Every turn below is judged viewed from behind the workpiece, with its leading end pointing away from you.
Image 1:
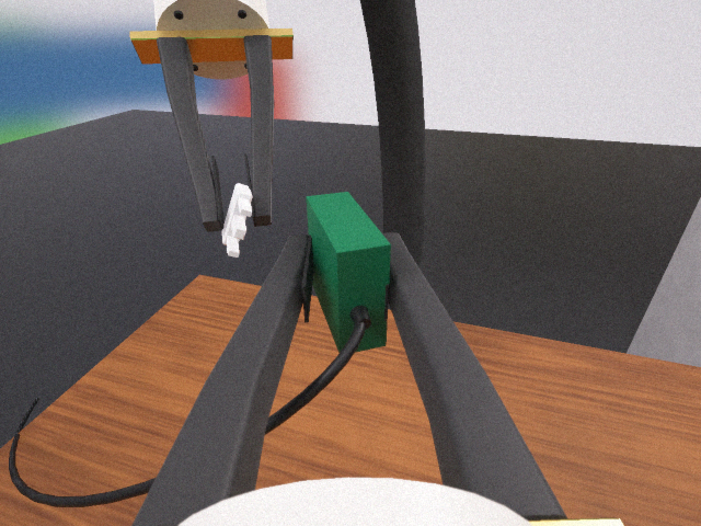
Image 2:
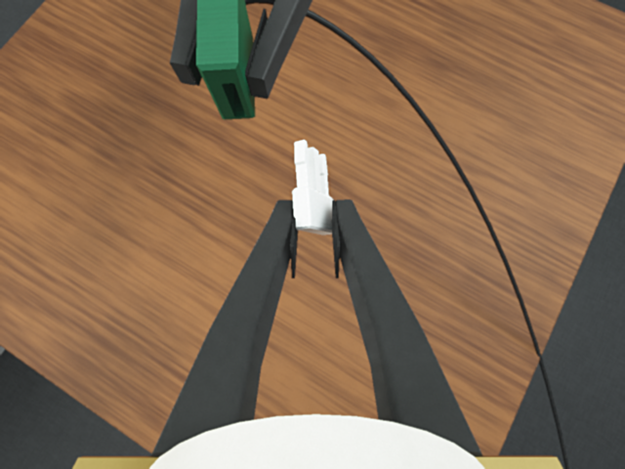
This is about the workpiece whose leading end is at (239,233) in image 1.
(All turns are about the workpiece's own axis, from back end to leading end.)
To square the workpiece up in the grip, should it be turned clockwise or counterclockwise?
clockwise
